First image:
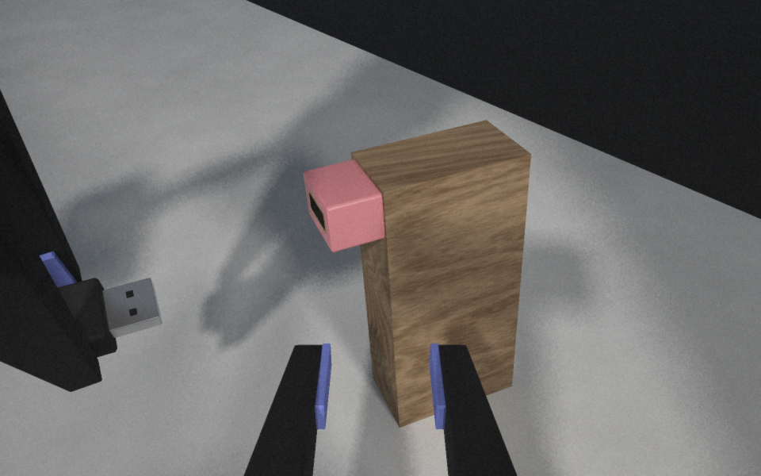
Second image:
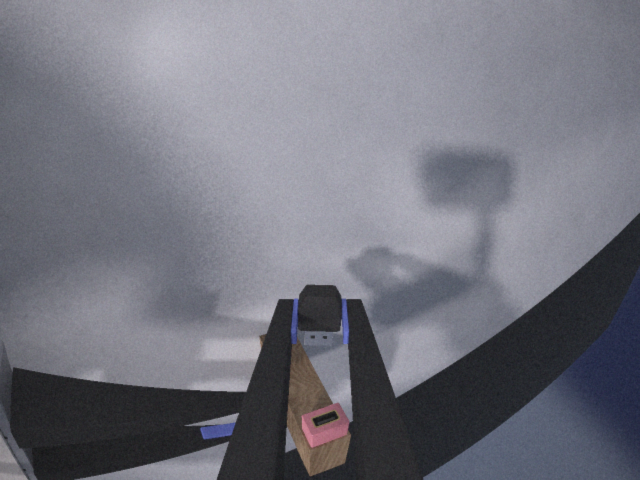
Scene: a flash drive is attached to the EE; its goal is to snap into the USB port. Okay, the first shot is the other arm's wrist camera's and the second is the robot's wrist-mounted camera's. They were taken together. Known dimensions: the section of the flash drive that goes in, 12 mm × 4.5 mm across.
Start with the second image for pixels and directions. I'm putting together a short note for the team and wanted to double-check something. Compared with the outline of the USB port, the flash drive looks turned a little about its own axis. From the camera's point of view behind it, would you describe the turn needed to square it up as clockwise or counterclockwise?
Counterclockwise

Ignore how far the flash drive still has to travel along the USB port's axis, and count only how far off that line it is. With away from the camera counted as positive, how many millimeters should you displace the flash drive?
-14.0 mm

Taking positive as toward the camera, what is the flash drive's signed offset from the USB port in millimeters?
-14.0 mm

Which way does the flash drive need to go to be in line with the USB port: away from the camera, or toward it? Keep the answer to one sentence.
It needs to go toward the camera.

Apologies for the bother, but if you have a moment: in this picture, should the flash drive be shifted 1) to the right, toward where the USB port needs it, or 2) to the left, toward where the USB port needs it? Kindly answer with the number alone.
1
